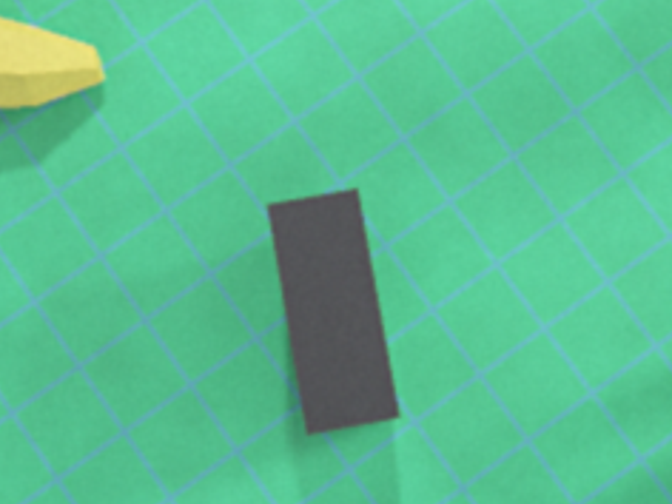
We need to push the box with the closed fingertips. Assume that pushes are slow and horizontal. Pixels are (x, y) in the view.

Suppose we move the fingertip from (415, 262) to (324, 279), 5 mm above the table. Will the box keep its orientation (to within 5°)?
No
